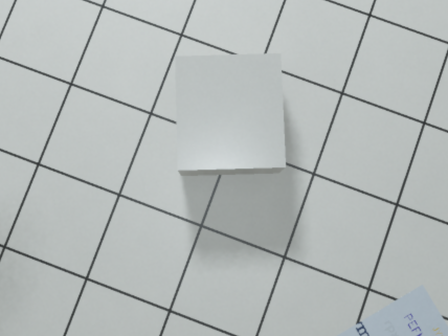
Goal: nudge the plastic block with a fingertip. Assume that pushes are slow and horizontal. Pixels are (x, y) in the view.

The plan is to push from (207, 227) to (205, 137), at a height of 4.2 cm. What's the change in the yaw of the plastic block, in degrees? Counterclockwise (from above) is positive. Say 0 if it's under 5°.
-24
